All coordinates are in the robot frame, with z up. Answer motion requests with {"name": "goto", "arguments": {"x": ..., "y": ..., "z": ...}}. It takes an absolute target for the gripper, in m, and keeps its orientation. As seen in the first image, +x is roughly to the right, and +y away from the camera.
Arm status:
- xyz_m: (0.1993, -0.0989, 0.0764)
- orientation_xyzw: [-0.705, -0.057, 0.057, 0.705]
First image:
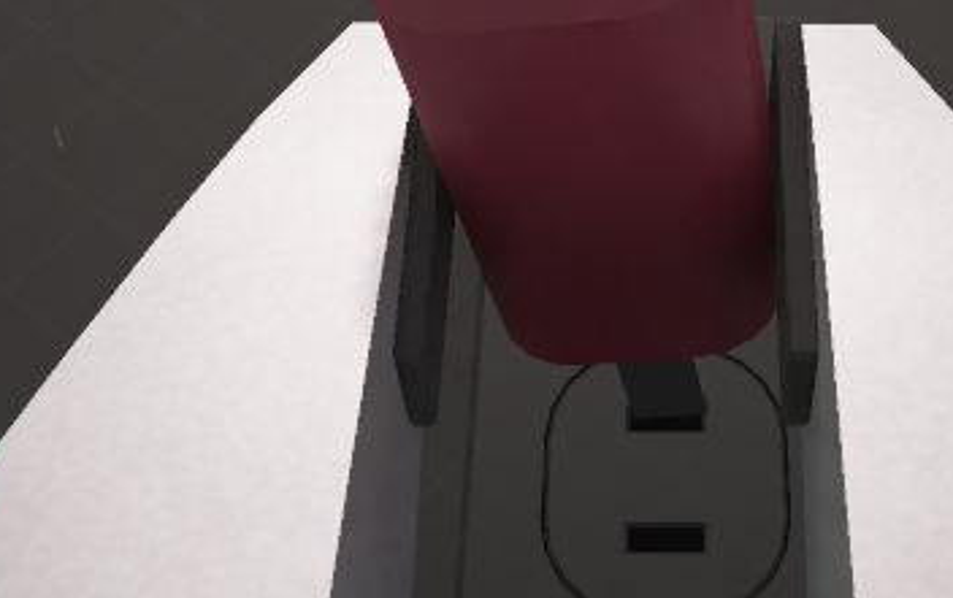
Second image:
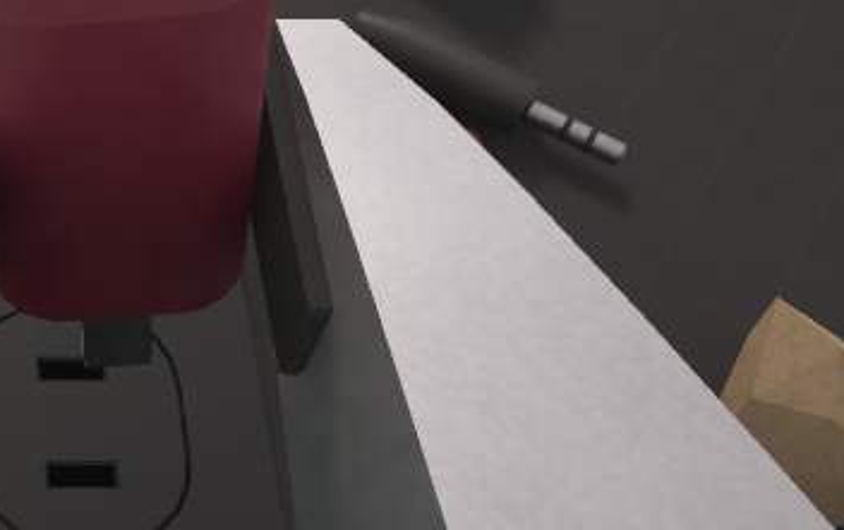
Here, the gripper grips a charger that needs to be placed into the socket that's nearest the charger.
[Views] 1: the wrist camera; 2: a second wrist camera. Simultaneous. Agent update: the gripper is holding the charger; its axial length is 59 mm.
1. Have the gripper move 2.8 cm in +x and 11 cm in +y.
{"name": "goto", "arguments": {"x": 0.2273, "y": 0.0111, "z": 0.0764}}
